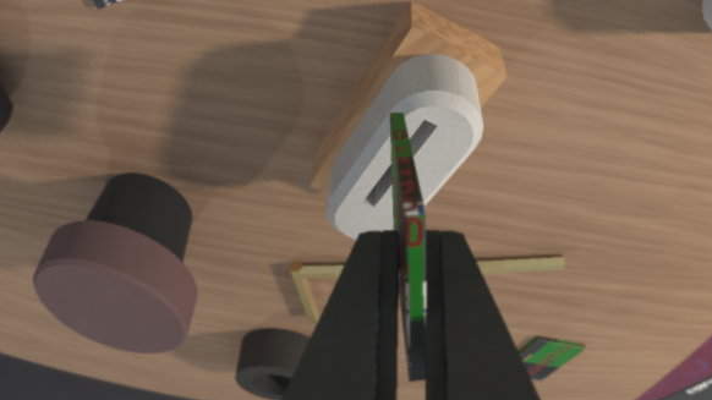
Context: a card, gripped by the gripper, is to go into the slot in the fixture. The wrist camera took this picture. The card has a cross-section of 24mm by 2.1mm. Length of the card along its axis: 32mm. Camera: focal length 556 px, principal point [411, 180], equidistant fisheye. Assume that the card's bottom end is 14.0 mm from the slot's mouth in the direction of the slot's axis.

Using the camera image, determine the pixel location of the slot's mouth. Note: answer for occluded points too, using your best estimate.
[397, 166]
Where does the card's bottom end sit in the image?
[398, 183]
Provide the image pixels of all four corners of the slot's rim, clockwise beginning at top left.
[424, 119], [437, 125], [374, 207], [362, 202]
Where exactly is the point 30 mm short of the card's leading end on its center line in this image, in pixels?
[414, 296]
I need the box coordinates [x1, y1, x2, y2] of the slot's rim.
[362, 119, 437, 207]
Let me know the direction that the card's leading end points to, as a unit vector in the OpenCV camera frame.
[-0.08, -0.43, 0.90]
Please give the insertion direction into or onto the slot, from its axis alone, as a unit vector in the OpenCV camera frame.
[0.00, -0.70, 0.71]
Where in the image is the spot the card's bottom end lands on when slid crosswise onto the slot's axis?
[396, 222]
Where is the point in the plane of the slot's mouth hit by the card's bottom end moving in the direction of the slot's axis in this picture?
[399, 128]
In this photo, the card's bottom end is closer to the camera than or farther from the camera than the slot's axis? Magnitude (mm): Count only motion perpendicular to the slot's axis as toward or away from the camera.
Closer, 9.5 mm
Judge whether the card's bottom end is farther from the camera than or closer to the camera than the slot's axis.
Closer
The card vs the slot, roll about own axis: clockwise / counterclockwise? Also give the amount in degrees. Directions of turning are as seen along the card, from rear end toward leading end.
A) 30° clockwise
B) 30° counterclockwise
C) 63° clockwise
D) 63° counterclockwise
B
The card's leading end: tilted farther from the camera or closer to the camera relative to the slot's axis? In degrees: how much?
Farther, 20°
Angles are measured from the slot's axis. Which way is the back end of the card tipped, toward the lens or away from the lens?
Toward the lens
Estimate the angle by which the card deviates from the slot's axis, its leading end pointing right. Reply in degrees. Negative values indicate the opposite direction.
-4
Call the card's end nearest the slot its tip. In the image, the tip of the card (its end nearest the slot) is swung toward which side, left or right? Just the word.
left
